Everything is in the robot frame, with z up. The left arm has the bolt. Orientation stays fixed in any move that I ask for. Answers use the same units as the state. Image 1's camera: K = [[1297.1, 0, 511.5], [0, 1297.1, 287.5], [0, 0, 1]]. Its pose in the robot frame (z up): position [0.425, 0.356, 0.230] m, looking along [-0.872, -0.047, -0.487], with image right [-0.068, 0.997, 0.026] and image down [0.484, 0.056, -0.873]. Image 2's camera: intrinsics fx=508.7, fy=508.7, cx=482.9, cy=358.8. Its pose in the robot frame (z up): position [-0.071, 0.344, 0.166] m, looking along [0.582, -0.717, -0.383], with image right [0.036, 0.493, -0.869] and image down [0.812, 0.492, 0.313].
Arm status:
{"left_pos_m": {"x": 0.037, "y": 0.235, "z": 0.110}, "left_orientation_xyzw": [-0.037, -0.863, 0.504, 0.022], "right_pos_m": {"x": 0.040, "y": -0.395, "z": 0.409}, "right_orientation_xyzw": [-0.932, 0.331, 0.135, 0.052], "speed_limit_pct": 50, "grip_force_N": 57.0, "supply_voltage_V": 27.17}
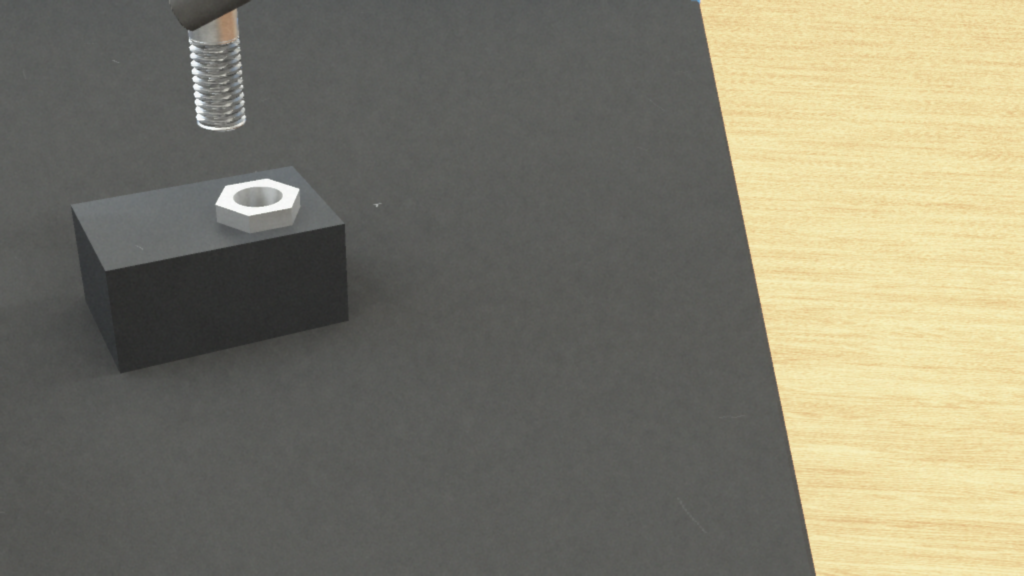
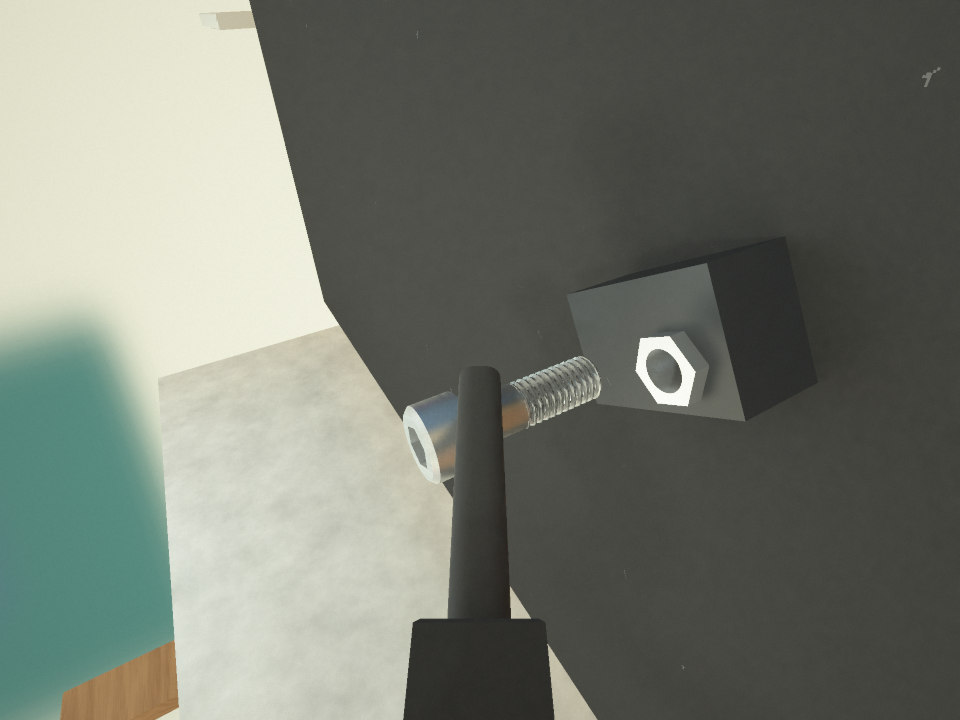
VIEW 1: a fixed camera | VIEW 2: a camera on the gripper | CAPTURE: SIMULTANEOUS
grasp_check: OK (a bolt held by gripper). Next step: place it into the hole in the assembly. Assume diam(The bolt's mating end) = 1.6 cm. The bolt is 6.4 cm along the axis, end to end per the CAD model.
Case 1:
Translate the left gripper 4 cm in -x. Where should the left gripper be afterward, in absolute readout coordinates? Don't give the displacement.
{"x": -0.003, "y": 0.235, "z": 0.110}

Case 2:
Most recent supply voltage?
27.17 V
